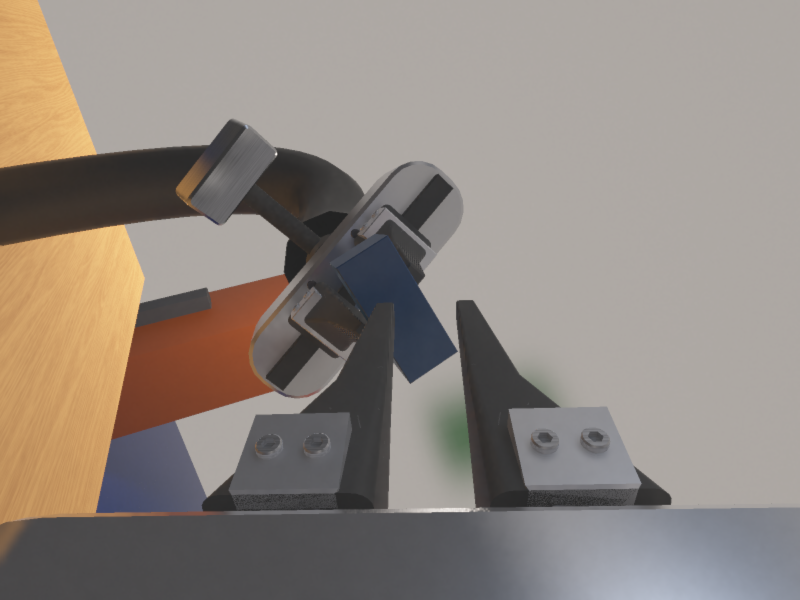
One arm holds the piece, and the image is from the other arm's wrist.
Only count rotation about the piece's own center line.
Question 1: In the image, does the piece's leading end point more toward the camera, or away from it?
Toward

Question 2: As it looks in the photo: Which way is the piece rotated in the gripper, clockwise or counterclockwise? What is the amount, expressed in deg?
Clockwise, 17°
